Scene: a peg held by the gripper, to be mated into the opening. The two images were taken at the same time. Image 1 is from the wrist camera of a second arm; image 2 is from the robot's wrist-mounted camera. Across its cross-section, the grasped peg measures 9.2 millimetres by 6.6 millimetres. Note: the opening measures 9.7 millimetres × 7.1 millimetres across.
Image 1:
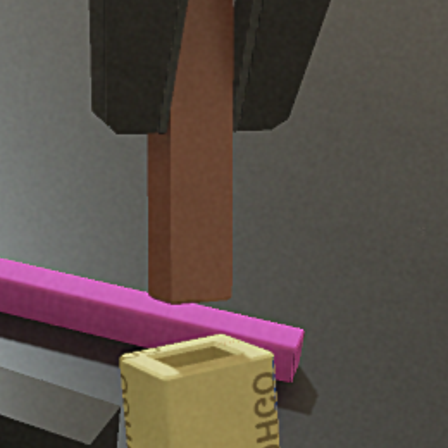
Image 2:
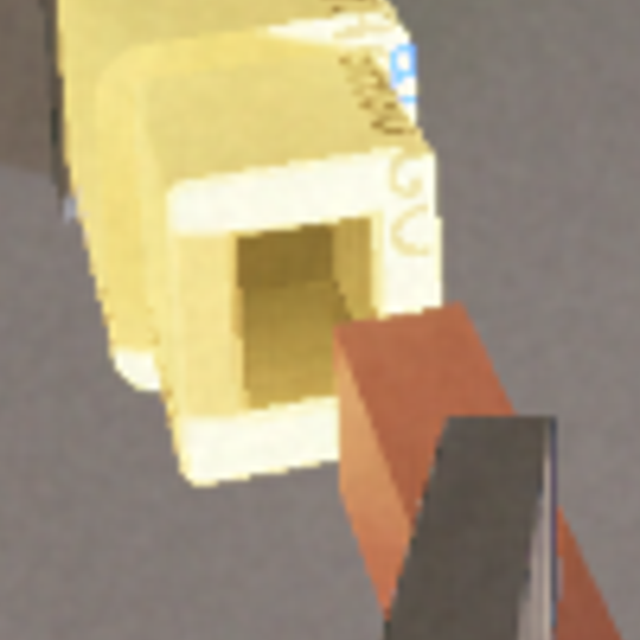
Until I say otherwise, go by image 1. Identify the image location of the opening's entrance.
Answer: (195, 354)

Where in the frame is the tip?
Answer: (190, 299)

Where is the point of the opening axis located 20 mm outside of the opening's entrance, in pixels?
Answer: (184, 205)

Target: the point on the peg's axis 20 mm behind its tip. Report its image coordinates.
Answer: (189, 149)

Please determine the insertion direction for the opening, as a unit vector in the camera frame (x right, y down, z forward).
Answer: [0.08, 0.97, 0.22]

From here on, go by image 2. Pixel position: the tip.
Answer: (398, 390)

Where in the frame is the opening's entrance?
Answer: (310, 317)

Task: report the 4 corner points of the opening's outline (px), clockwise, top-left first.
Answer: (236, 240), (372, 217), (382, 392), (247, 416)

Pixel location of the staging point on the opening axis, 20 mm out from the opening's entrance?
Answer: (383, 502)

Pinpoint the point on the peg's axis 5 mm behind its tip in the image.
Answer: (420, 444)

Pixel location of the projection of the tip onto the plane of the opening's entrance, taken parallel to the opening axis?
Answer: (373, 334)

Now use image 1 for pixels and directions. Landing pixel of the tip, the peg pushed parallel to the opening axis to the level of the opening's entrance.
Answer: (193, 347)

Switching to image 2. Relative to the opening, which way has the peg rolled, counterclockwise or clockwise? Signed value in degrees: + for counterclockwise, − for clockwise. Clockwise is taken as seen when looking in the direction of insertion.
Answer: 0

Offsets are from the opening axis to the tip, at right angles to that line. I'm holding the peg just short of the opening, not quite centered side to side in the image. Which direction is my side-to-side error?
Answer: Rightward.

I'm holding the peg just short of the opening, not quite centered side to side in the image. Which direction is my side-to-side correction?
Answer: Leftward.

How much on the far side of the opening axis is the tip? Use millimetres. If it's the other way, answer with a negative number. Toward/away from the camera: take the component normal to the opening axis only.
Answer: +2.5

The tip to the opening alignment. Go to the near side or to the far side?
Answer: Near side

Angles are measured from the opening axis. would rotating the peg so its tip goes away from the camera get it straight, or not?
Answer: yes

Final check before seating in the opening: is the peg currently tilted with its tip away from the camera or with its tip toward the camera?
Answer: It is tilted with its tip 5° toward the camera.
